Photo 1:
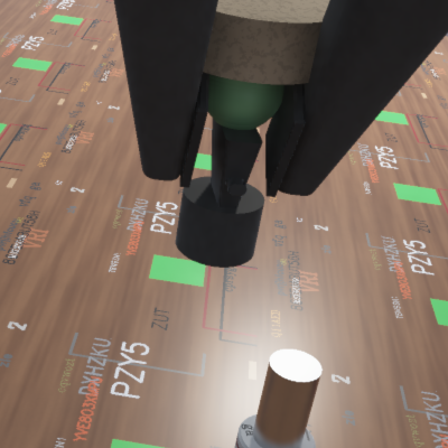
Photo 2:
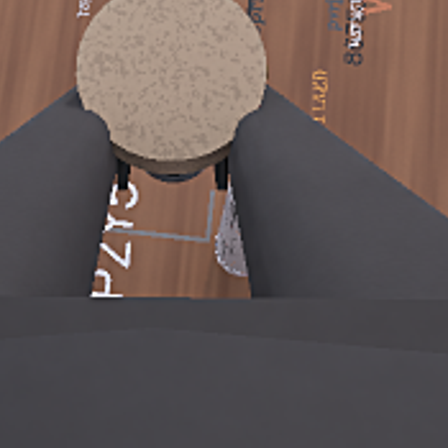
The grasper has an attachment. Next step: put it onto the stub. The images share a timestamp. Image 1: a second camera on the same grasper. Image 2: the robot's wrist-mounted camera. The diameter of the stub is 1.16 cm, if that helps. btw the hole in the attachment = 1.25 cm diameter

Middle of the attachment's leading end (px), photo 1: (214, 247)
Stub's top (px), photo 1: (295, 365)
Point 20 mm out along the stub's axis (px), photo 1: (315, 288)
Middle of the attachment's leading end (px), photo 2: (173, 143)
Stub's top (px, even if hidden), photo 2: (274, 168)
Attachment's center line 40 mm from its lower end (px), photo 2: (171, 85)
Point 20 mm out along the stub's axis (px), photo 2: (283, 147)
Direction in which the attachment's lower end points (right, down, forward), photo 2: [0.04, 0.30, 0.95]
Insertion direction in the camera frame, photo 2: [0.04, 0.30, 0.95]
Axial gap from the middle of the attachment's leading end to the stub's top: 28.0 mm
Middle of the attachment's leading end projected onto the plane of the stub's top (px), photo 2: (174, 173)
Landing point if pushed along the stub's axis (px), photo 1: (194, 358)

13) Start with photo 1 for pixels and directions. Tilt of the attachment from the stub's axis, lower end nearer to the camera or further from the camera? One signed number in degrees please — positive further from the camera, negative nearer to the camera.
0

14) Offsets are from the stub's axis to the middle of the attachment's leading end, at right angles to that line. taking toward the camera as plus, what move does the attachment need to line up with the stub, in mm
-6.0 mm

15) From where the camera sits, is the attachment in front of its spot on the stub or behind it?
in front
